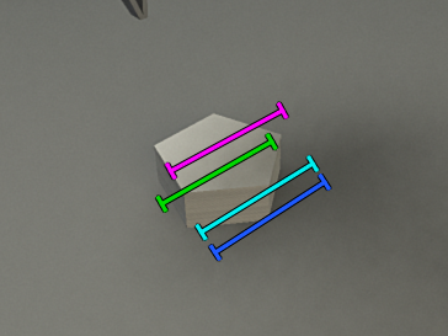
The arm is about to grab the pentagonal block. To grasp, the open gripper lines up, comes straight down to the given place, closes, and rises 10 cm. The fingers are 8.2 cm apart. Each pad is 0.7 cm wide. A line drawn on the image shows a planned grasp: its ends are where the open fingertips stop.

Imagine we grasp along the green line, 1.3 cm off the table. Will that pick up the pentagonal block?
Yes
